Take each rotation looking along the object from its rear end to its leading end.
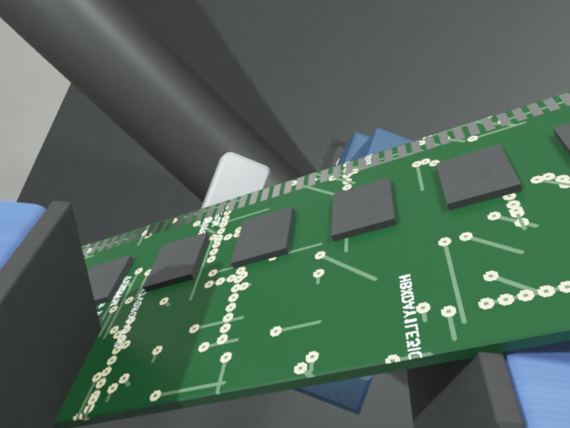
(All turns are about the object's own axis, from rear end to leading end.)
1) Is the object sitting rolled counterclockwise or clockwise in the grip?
counterclockwise

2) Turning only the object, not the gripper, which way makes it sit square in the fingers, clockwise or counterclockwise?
clockwise
